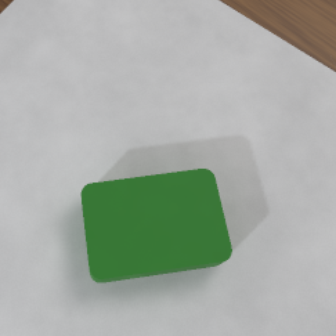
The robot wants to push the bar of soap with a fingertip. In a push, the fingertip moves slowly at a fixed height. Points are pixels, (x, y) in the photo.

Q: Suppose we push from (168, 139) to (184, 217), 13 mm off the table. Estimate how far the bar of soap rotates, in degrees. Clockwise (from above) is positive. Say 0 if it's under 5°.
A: 28
